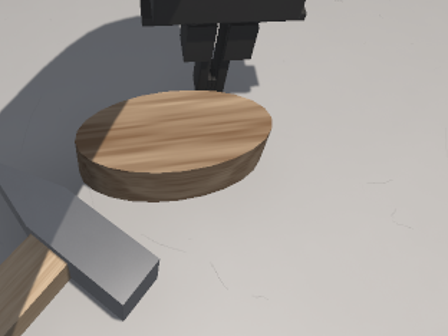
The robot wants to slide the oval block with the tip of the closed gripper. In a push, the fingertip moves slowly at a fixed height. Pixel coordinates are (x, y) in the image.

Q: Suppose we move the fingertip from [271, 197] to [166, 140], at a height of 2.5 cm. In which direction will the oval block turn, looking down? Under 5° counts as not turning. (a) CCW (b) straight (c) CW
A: b
